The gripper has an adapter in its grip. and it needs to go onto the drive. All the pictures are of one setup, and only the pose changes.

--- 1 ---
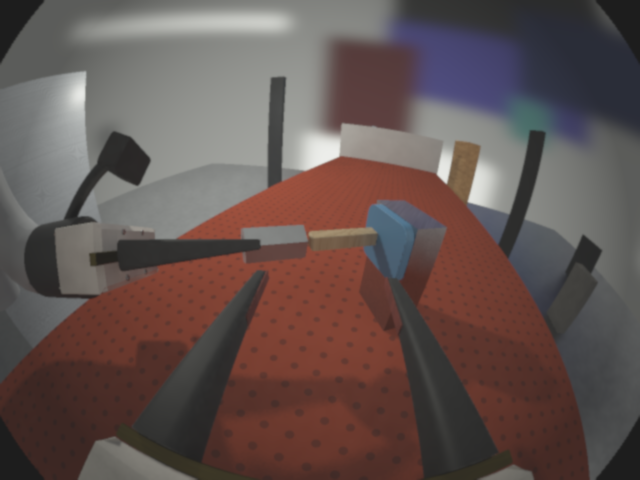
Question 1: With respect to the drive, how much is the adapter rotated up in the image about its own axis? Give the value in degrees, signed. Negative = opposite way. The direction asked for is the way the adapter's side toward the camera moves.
-3
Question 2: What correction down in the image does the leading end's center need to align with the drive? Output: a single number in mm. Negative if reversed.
0.8
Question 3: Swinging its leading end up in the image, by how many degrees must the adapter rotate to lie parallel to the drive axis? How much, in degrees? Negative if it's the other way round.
0
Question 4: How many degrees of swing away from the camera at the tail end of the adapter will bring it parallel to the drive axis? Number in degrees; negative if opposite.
10
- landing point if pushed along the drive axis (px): (308, 240)

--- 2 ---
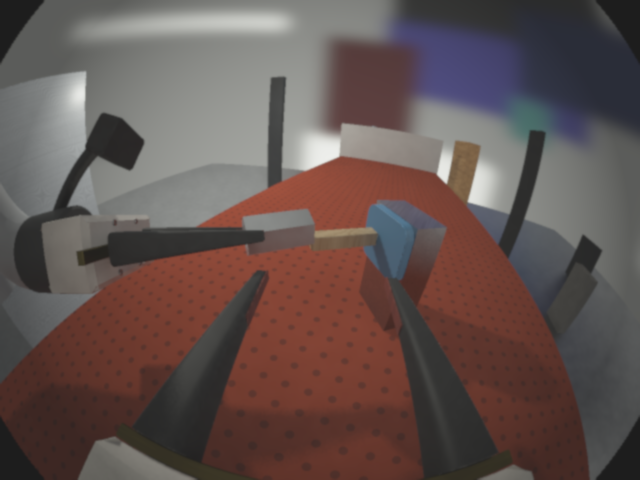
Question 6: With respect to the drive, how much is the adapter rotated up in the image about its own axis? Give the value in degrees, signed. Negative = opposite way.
4
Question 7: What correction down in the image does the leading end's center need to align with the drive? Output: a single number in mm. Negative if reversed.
11.1
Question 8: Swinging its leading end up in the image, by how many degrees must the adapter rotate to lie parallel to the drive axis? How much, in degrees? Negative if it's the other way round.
-5
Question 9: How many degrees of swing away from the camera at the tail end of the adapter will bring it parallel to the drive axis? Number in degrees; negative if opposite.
8
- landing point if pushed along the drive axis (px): (311, 227)

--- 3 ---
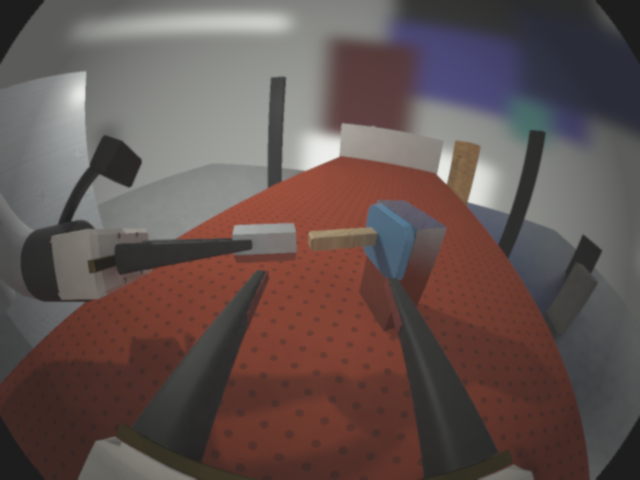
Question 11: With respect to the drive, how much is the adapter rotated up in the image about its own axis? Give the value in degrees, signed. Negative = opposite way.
28
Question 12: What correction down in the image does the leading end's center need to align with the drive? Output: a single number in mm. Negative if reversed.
0.6
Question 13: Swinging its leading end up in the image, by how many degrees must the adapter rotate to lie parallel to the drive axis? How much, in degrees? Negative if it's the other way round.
2
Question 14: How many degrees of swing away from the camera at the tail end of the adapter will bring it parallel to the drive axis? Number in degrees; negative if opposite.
-3
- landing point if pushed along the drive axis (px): (308, 240)

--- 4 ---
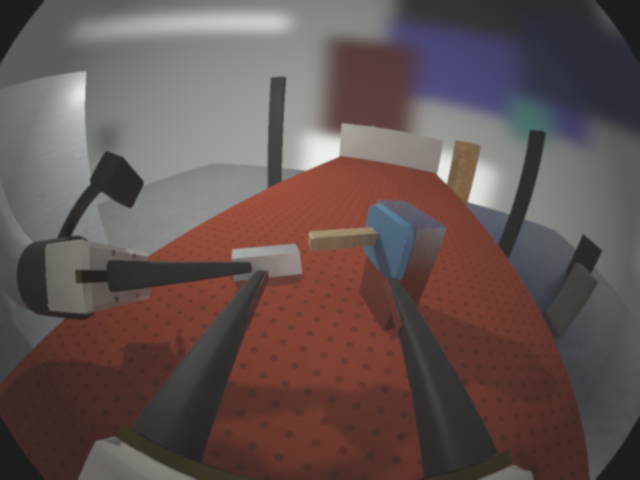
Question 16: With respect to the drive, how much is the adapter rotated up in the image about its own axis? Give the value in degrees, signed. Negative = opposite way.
36
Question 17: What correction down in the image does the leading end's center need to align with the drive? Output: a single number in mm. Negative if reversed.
-16.7
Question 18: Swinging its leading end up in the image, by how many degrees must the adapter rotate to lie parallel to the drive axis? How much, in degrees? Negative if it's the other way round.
0
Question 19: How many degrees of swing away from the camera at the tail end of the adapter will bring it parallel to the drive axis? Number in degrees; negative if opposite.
0
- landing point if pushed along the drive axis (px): (314, 261)

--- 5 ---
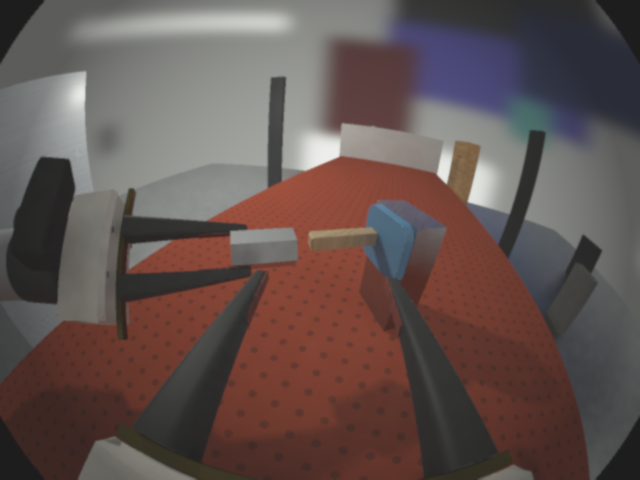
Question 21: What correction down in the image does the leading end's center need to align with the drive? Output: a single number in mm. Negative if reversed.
-3.4
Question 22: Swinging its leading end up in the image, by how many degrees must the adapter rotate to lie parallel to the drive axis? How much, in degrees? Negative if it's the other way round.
1
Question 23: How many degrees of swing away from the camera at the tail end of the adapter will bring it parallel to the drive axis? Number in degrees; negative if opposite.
4
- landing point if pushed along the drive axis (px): (310, 245)

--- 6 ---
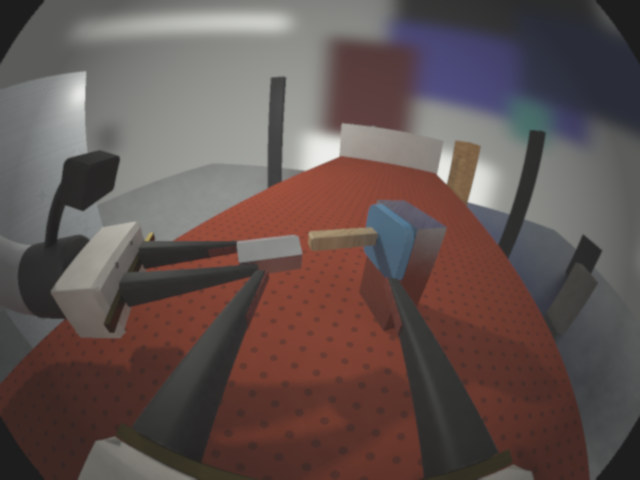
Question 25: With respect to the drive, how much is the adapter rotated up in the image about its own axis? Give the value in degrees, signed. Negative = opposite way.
-7
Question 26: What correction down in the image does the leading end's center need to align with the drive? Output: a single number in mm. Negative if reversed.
-7.4
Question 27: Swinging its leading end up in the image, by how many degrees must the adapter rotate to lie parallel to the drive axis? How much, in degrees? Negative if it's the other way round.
-2
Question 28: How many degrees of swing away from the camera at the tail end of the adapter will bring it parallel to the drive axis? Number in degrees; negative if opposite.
3
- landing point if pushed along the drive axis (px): (309, 250)

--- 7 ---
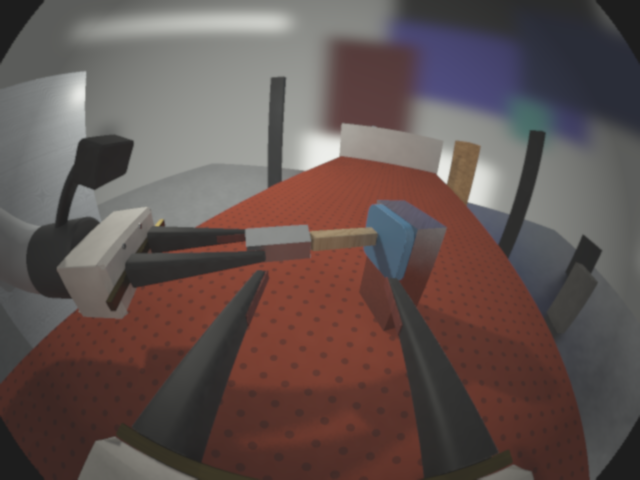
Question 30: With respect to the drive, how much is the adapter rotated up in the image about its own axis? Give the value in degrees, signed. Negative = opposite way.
0
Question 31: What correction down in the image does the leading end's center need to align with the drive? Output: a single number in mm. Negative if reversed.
0.0
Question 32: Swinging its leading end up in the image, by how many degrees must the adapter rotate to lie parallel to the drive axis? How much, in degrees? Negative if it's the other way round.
0
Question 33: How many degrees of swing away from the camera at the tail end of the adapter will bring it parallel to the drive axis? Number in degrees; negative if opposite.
0
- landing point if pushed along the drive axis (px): (309, 241)

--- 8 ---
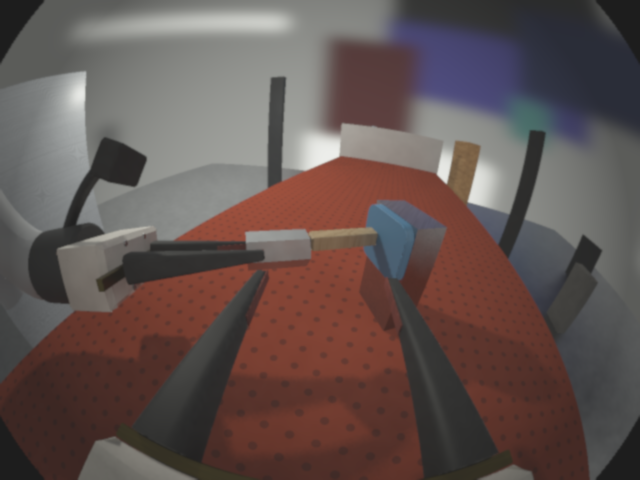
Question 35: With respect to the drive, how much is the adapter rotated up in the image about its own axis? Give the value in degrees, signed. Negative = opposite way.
27
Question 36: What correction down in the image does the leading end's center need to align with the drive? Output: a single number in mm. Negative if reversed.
-5.0
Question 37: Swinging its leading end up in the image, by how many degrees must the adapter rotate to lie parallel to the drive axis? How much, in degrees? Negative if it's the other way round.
1
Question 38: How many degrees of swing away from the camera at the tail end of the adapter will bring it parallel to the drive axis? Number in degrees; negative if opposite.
3
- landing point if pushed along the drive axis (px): (309, 247)
